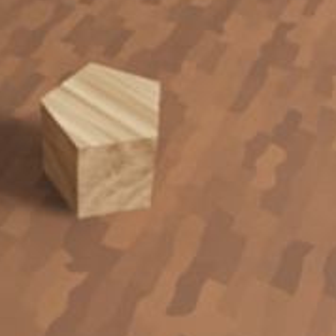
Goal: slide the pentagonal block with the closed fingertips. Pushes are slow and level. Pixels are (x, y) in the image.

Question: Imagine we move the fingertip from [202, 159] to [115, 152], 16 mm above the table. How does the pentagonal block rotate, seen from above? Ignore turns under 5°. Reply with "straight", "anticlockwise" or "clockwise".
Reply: straight

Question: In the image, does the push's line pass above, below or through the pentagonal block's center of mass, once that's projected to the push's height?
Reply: Through it

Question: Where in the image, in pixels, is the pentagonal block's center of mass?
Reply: [104, 141]

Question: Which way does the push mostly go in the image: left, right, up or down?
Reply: left
